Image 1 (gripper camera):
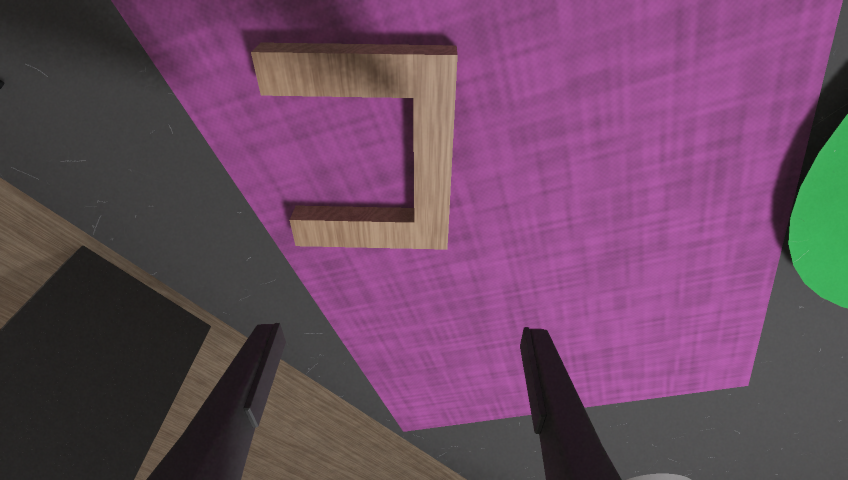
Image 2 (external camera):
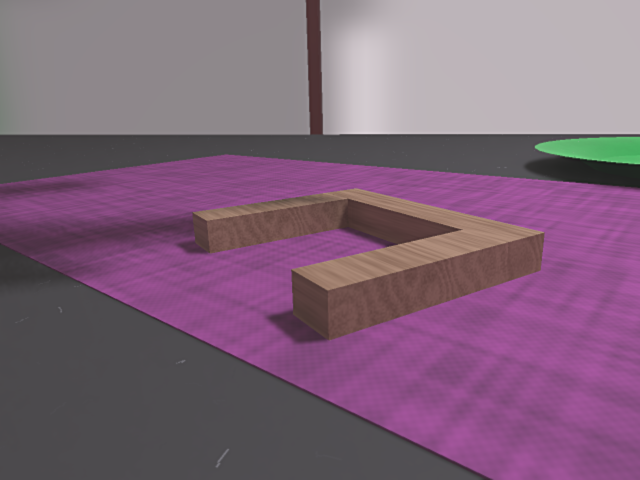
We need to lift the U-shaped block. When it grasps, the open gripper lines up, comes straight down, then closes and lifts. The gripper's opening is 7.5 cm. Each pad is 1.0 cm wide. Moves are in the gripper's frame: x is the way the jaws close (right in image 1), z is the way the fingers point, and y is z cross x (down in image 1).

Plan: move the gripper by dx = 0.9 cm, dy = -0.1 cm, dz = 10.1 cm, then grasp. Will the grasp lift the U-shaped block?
No.

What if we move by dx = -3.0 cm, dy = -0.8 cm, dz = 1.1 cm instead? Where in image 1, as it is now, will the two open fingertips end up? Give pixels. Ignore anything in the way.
[196, 288] and [426, 291]

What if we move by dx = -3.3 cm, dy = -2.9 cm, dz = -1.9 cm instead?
[101, 315] and [409, 320]

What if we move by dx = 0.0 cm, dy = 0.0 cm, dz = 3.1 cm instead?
[306, 265] and [509, 268]

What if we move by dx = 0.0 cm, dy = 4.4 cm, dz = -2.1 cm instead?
[293, 464] and [513, 470]
